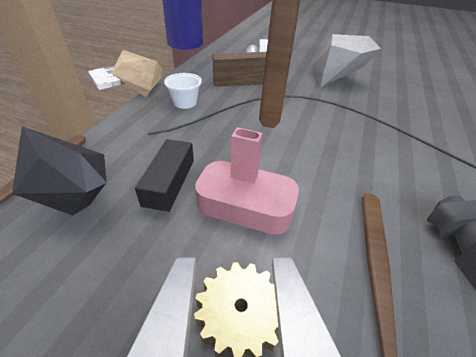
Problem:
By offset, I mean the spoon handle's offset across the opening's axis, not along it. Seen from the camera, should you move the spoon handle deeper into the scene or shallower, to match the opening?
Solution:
Deeper
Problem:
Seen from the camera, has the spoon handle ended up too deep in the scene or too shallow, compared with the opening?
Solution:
Too shallow
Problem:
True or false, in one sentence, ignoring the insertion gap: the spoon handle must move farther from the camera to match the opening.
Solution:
True, it must move farther from the camera.
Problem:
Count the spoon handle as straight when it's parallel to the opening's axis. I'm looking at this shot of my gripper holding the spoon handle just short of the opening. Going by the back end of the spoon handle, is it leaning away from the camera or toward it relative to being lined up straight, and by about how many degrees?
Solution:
Away from the camera, 4°
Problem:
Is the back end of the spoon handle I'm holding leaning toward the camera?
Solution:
No.
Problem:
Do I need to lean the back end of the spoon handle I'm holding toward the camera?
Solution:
Yes.
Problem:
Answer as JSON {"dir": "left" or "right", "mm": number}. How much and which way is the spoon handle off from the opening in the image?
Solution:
{"dir": "right", "mm": 12.7}
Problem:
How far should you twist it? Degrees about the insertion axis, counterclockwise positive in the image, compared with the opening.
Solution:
-8
